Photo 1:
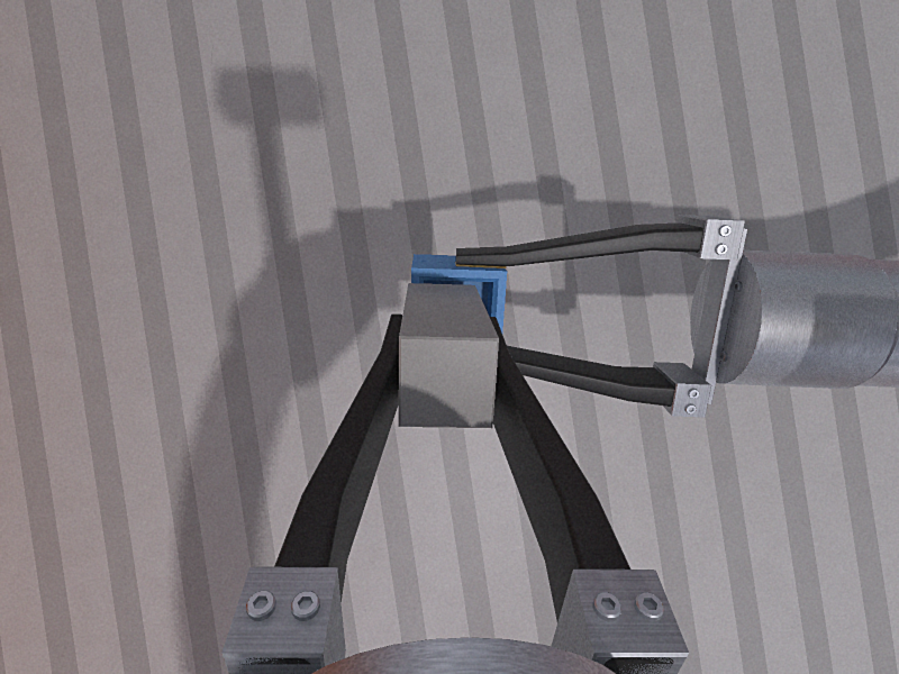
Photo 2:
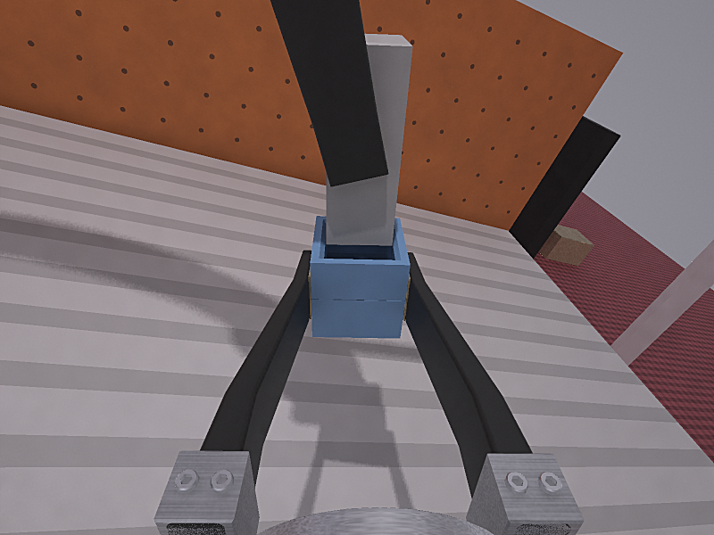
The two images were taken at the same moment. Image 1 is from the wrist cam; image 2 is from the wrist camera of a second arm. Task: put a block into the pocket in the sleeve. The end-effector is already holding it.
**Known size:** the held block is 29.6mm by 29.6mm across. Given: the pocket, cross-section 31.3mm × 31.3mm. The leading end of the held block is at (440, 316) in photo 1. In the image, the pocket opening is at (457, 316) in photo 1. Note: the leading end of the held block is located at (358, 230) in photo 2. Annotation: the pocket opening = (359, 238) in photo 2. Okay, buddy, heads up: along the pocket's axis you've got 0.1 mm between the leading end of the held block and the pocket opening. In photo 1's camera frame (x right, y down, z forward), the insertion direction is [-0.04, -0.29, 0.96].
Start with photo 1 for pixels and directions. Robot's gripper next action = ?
Move the block 0.0076 m right. Then slide it straight in.

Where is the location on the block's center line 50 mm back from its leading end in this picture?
(444, 351)

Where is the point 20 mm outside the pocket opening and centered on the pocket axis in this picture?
(460, 328)

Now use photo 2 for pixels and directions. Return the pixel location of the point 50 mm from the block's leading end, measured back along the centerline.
(363, 123)

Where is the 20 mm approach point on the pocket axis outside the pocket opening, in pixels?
(361, 199)

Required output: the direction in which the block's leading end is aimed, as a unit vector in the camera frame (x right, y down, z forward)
[-0.04, 0.82, 0.57]

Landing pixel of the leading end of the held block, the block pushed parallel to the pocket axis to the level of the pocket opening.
(358, 230)

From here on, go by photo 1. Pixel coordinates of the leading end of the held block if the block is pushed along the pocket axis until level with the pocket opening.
(440, 316)
